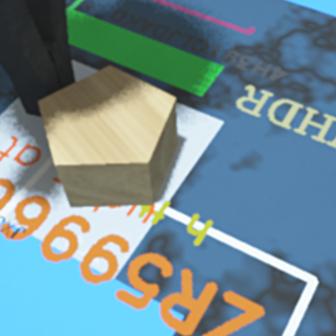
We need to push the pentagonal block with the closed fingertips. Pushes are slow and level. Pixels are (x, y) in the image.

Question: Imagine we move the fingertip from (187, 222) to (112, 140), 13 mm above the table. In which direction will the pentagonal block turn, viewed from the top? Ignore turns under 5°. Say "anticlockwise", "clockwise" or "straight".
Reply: straight
